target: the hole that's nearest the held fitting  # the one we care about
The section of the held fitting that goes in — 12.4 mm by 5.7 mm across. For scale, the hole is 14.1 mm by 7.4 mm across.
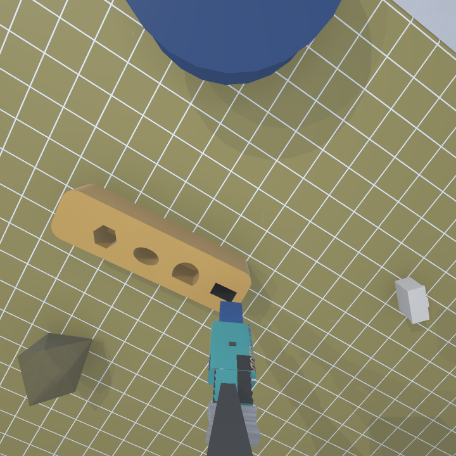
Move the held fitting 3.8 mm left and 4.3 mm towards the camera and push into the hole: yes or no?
No. Swing the held fitting's tail end 3° towards the camera, pivoting on its tip. Roll it 22° clockwise, as seen from its tail end. Then make that move, and slide it straight in.

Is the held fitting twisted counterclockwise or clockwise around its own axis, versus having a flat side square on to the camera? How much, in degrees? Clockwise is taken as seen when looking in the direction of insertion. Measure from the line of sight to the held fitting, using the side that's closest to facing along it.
7° clockwise

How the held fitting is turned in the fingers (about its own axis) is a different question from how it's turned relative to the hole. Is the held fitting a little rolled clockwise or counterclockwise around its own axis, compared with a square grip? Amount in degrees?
4° clockwise
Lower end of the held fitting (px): (230, 305)
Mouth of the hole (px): (223, 292)
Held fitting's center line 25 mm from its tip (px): (230, 333)
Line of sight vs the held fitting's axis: 33°
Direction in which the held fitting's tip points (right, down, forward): [0.00, -0.31, 0.95]
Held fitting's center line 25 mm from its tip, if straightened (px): (232, 331)
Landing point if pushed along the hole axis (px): (230, 298)
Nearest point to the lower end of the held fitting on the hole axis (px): (223, 299)
